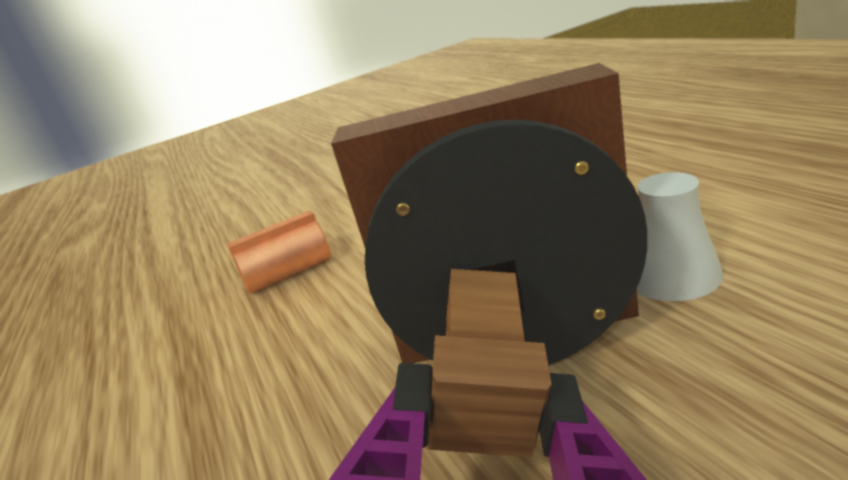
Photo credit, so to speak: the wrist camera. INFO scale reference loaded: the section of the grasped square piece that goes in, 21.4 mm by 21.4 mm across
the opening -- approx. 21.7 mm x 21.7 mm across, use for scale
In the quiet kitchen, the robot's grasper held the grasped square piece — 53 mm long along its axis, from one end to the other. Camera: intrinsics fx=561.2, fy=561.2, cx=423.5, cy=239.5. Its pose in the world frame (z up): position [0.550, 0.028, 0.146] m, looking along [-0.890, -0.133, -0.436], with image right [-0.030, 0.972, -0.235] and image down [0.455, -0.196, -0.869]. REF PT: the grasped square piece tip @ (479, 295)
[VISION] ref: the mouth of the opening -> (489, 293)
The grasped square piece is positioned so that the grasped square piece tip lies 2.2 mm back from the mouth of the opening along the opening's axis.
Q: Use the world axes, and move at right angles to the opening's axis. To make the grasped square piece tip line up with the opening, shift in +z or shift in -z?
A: -z
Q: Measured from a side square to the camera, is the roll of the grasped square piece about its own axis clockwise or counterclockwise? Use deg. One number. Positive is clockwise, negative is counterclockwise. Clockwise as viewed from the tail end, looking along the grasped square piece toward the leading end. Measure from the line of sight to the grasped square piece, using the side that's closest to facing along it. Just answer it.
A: 8
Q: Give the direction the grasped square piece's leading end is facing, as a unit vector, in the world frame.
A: [-0.99, 0.05, 0.11]
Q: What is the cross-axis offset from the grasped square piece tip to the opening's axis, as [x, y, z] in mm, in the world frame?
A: [-0.2, 3.3, -1.7]
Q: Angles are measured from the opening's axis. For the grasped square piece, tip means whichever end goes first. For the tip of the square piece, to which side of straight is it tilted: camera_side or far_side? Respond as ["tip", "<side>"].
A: ["tip", "camera_side"]
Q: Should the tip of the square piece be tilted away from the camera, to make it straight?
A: Yes
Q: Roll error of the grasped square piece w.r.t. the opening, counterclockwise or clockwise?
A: clockwise
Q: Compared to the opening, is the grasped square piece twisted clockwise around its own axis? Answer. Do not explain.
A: yes
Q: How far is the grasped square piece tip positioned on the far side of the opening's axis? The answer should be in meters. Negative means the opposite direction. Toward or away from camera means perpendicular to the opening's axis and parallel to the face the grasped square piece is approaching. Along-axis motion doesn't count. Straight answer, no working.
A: -0.002
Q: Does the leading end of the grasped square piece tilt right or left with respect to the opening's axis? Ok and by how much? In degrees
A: right, 6 degrees
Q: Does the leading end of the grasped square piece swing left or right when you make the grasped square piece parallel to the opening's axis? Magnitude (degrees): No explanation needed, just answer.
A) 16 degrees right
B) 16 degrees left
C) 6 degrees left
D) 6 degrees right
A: C
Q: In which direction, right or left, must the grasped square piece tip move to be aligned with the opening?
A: right
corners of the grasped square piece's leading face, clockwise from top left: (452, 269), (513, 273), (505, 319), (448, 315)
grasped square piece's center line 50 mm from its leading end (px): (485, 412)
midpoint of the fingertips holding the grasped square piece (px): (484, 386)
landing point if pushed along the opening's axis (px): (479, 291)
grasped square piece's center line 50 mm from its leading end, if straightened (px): (500, 395)
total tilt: 9 degrees
